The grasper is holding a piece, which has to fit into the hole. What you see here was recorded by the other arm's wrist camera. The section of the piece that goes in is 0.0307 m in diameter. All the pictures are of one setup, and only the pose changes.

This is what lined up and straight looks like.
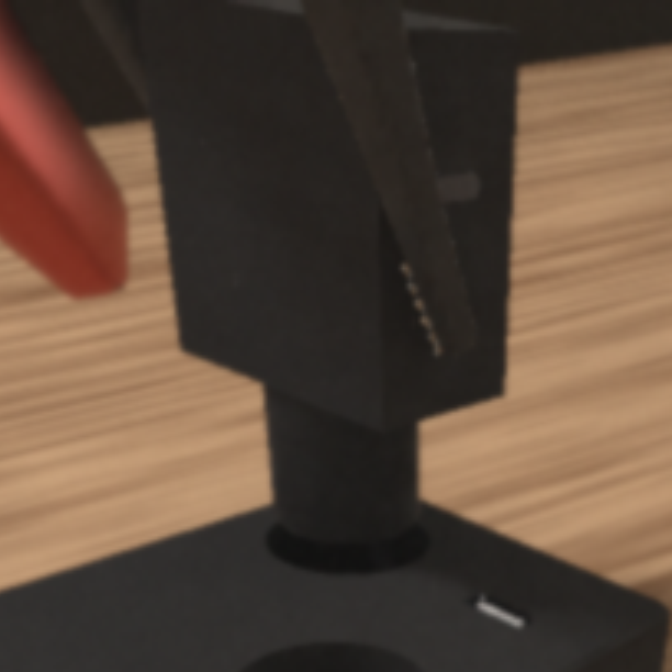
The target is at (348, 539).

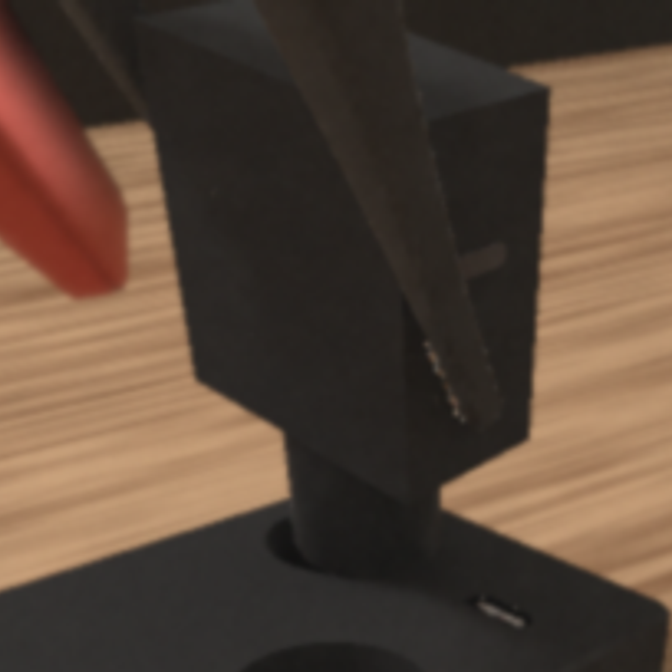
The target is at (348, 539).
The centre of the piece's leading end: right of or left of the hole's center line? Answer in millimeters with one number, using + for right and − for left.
4.3

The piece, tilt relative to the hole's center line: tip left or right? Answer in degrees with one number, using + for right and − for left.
1

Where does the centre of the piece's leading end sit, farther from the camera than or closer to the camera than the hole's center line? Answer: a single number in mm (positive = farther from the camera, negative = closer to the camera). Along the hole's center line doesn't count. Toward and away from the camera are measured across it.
-5.9

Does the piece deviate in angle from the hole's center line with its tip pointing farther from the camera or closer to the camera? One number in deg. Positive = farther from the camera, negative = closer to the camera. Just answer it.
10

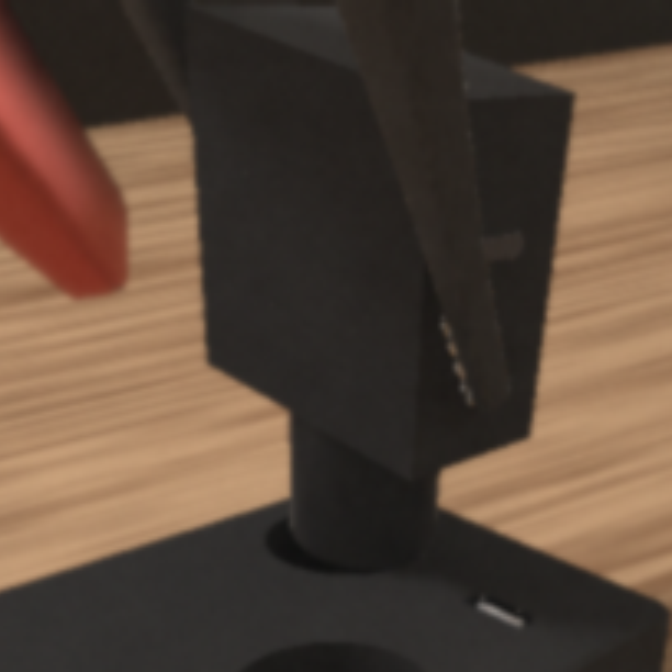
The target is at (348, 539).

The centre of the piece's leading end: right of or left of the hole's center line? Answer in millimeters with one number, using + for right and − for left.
3.3

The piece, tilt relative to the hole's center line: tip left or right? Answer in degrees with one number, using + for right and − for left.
-3

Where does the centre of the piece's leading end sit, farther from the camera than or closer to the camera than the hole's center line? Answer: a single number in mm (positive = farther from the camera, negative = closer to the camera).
-1.0

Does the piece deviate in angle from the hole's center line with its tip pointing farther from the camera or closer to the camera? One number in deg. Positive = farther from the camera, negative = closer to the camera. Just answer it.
5

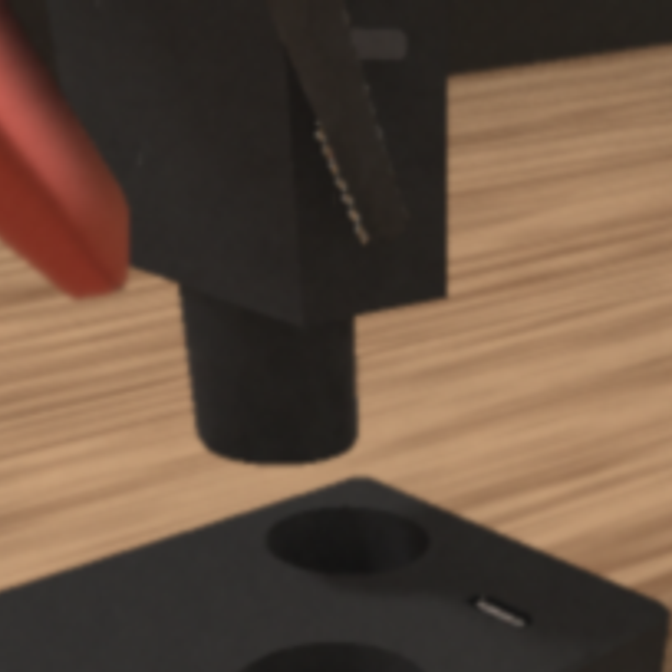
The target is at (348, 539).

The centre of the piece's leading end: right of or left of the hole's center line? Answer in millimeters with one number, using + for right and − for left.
-12.6

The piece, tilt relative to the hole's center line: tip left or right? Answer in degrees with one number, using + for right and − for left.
0

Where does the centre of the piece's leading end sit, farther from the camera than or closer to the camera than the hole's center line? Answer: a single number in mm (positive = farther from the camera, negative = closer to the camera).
-9.7

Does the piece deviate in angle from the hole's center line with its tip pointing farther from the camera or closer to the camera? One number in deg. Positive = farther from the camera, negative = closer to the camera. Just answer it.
0

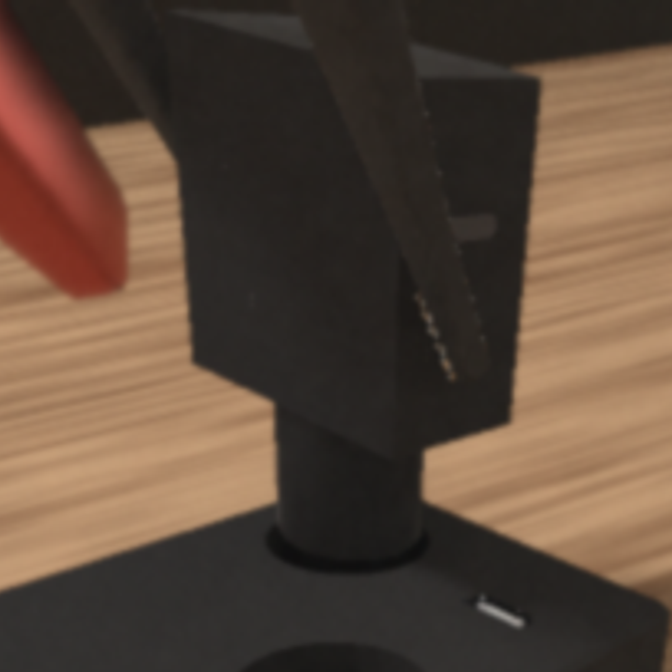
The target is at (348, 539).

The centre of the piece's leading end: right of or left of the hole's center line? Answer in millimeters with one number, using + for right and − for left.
0.5

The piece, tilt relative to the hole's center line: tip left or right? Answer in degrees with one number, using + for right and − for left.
-2

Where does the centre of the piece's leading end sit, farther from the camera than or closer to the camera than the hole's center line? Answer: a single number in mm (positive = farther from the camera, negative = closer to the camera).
3.0

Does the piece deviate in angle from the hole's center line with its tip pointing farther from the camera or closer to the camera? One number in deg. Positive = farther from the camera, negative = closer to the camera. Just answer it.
1

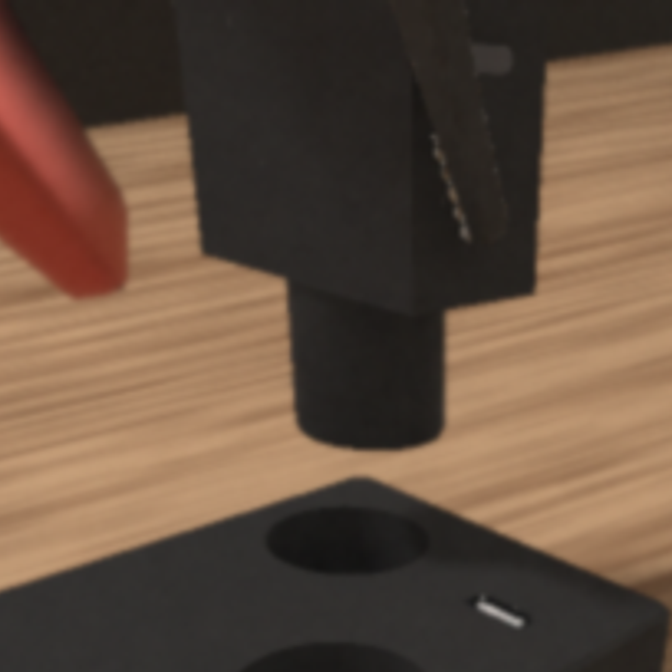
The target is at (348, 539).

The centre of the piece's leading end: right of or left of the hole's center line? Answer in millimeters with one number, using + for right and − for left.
5.6

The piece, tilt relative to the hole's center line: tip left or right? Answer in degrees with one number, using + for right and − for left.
0

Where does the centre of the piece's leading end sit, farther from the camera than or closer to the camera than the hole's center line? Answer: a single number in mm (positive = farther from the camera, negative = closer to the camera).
3.3

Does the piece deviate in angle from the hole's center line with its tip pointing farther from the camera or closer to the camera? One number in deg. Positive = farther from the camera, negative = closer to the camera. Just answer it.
-2

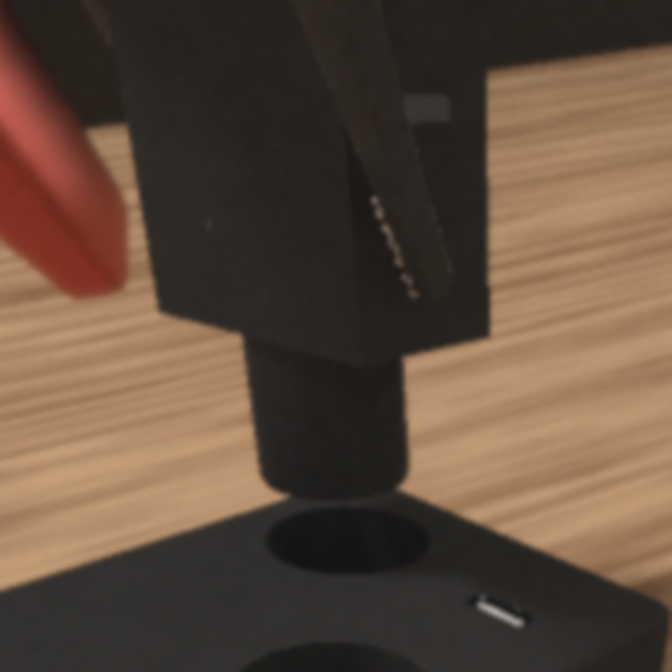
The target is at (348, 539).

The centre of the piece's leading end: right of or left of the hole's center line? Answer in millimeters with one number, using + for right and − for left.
-2.0

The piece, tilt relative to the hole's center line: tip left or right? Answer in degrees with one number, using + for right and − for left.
2

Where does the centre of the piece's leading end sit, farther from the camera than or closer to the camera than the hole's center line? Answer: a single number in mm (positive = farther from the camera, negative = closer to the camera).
-1.5

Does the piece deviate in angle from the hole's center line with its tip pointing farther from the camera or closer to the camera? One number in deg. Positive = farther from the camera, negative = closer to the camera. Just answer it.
-3

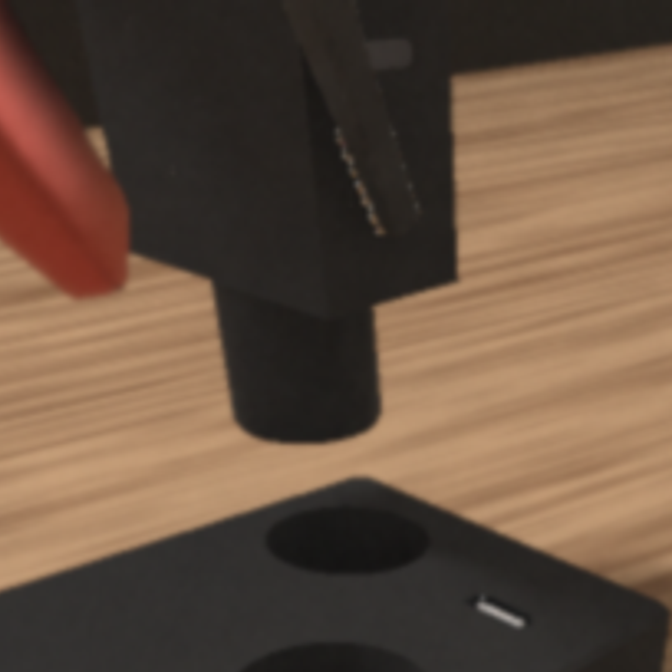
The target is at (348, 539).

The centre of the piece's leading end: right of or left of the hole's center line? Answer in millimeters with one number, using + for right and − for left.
-6.9

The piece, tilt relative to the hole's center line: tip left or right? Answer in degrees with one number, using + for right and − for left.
3

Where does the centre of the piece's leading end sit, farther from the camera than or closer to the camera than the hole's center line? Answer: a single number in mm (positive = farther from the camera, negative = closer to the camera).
9.6

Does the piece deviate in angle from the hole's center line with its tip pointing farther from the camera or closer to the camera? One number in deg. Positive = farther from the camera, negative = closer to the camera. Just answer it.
2
